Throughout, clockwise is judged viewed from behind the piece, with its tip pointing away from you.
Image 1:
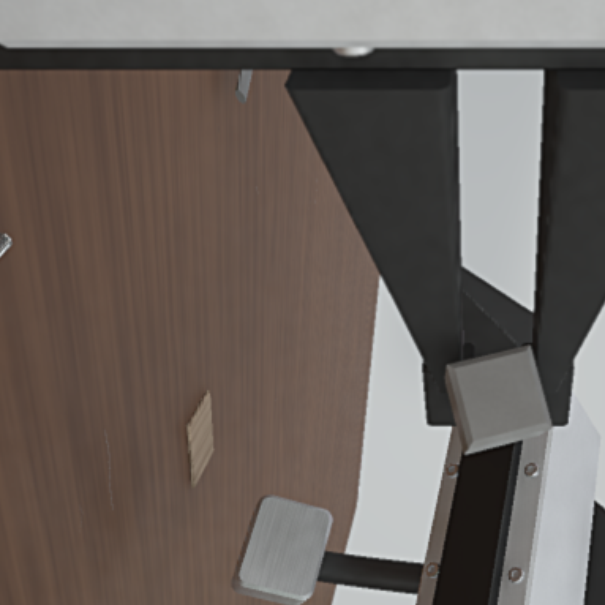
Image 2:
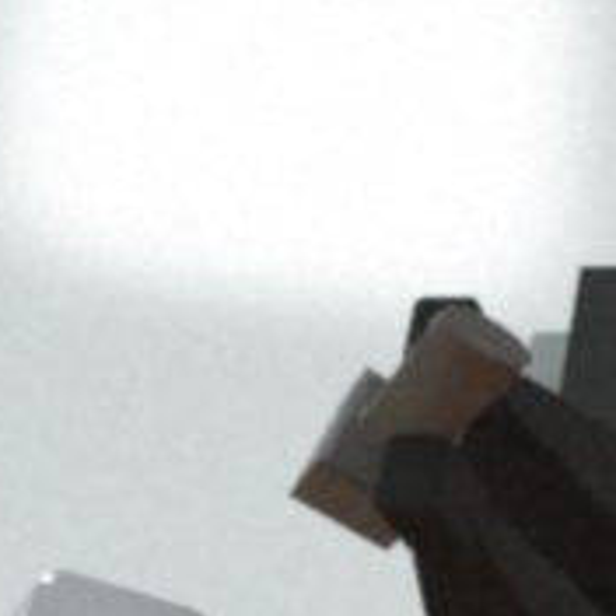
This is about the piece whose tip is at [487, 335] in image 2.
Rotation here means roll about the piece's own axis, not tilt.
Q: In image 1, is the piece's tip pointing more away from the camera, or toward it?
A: away
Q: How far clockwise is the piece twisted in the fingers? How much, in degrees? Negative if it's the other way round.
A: -15
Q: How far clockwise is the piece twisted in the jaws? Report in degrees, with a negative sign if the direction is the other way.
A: -15
